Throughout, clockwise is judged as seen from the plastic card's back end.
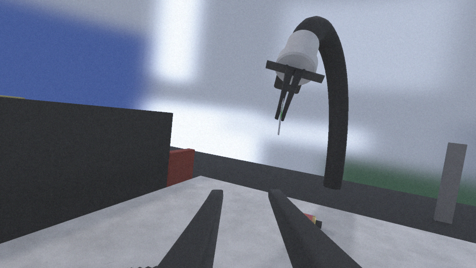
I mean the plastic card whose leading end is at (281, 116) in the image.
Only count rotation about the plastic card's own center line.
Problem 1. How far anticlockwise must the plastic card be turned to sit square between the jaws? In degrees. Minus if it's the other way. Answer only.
10

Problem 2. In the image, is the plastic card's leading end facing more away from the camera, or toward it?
Toward

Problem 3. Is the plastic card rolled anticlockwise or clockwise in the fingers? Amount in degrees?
10° clockwise
